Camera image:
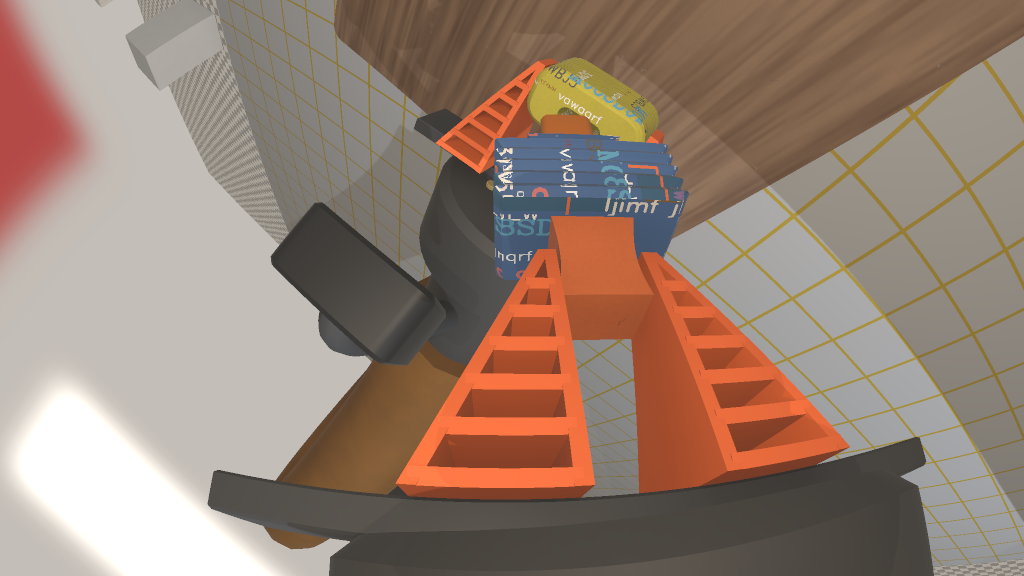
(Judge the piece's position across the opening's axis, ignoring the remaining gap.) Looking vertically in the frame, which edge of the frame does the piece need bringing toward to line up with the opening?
The bottom edge
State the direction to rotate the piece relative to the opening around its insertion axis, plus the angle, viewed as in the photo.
clockwise, 19°
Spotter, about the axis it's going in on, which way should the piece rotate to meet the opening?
Clockwise
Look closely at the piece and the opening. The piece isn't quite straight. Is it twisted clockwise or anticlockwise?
anticlockwise
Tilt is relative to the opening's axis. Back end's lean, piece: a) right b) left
a
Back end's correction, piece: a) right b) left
b
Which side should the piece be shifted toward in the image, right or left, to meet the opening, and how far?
Left, 2.5 mm
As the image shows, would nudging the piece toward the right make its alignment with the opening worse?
Yes
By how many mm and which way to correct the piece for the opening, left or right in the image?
2.5 mm left
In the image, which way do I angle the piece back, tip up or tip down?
Tip down
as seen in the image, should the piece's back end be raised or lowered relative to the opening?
it should be raised.
